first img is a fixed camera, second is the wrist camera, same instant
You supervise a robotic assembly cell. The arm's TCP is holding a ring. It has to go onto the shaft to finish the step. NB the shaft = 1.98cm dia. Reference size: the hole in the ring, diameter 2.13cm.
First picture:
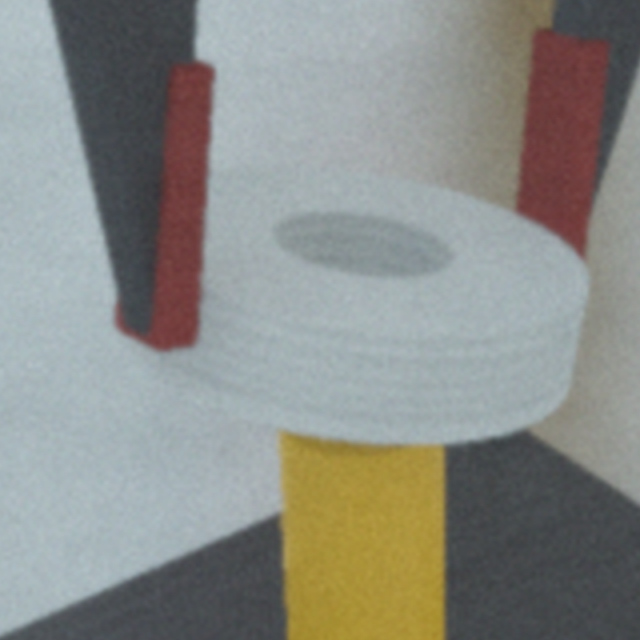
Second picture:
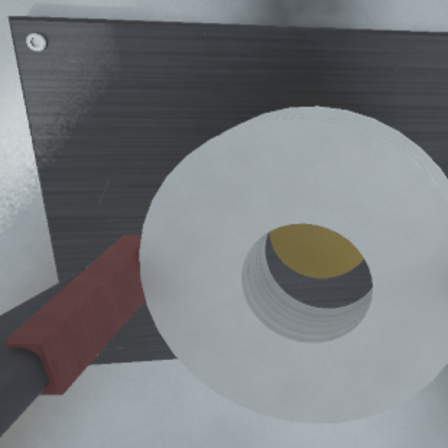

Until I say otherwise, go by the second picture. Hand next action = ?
Swing the ring's tail end 13° right, pivoting on its leading end. Move the ring 2.1 mm closer to the camera. Then slide it straight on.
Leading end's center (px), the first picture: (347, 346)
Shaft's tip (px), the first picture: (360, 411)
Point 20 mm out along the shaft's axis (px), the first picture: (355, 265)
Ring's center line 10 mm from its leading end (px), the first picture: (360, 268)
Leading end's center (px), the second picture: (324, 255)
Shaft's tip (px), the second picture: (322, 230)
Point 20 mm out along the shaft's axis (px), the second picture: (324, 269)
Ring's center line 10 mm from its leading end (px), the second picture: (311, 277)
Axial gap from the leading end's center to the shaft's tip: 8.1 mm
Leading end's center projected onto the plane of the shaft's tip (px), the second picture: (323, 240)
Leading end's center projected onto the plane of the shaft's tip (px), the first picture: (349, 404)
